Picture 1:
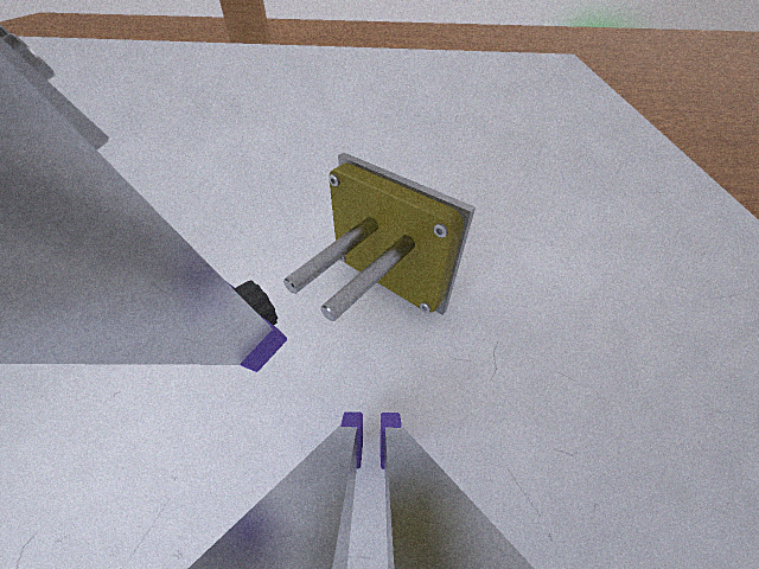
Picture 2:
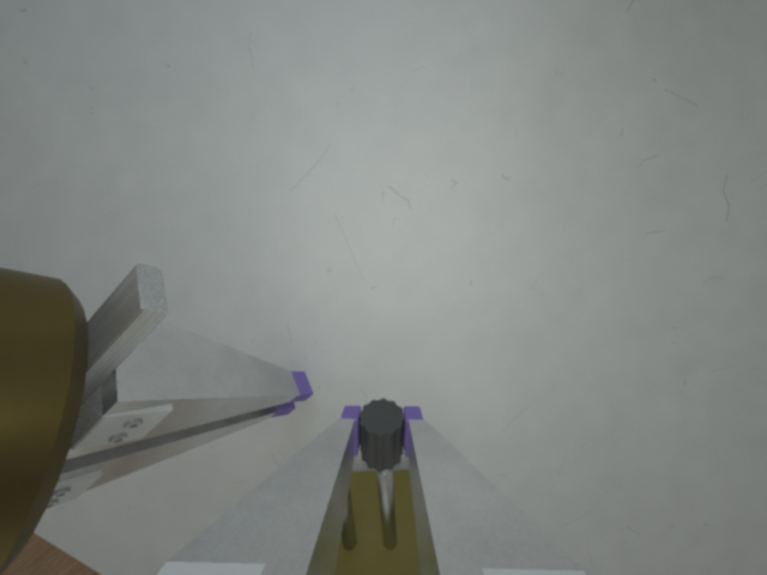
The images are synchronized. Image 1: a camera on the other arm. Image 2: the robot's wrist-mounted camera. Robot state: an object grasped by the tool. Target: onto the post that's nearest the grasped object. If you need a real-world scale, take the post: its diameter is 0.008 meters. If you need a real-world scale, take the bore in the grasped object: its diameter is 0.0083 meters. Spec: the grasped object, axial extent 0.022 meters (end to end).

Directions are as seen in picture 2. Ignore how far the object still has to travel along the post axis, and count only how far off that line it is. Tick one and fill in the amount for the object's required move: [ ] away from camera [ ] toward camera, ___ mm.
Away from camera, 2.6 mm

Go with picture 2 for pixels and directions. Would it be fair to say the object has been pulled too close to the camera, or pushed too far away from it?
pulled

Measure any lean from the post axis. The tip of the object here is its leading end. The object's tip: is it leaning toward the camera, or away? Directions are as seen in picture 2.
away

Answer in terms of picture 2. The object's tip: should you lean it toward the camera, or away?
toward

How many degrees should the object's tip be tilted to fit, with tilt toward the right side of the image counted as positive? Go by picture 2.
3°

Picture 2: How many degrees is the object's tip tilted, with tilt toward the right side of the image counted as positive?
-3°

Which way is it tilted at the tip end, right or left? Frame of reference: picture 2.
left
